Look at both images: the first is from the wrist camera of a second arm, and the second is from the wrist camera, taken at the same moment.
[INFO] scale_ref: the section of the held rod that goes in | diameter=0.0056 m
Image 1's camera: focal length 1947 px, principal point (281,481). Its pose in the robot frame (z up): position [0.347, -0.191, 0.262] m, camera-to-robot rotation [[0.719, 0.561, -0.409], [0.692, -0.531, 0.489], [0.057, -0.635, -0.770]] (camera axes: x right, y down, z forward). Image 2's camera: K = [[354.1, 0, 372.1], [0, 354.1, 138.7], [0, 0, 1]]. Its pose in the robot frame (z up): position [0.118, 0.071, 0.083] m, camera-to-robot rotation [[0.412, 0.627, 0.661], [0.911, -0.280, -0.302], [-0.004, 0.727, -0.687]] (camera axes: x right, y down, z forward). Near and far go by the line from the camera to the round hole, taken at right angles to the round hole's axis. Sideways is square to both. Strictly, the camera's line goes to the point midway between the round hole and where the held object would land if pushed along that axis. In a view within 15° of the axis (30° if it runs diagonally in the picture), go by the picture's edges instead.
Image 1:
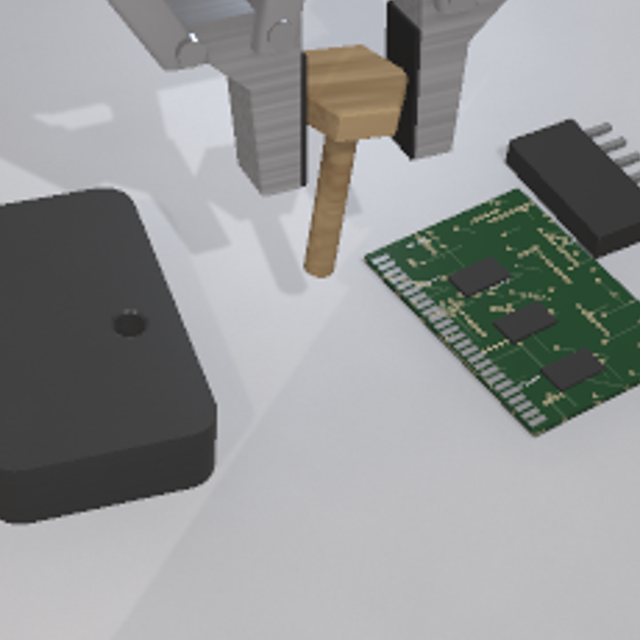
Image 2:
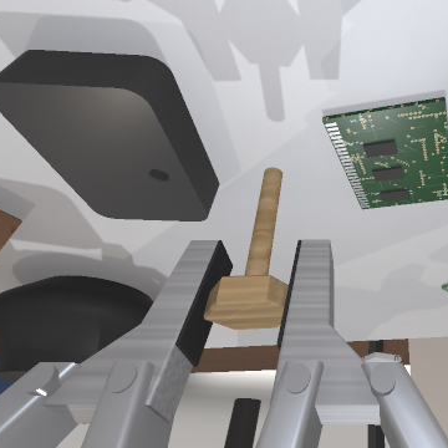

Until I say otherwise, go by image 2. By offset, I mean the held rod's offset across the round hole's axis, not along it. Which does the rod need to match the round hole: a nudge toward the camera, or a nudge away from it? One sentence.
It needs a nudge away from the camera.
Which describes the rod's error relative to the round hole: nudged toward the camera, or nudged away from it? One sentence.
It's nudged toward the camera.
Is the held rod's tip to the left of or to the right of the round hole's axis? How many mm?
right, 31.2 mm
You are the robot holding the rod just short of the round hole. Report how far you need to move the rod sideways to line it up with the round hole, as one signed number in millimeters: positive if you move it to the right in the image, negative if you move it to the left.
-31.2 mm
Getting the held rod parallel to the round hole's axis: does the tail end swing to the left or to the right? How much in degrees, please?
left, 3°
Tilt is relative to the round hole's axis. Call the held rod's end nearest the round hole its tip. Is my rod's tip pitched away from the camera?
Yes.
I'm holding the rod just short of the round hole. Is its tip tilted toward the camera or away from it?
Away from the camera.
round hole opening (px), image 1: (129,323)
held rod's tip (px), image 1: (319,267)
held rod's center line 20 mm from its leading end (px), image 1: (333,181)
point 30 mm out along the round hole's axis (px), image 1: (129,195)
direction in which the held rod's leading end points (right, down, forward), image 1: [-0.11, 0.66, 0.74]
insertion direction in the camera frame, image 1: [-0.06, 0.64, 0.77]
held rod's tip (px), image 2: (273,173)
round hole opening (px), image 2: (158,176)
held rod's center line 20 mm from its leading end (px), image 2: (263,230)
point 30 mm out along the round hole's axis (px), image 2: (110,268)
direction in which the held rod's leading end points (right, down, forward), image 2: [-0.06, -0.71, 0.70]
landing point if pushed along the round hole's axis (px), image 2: (273,172)
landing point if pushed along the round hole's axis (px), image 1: (318,268)
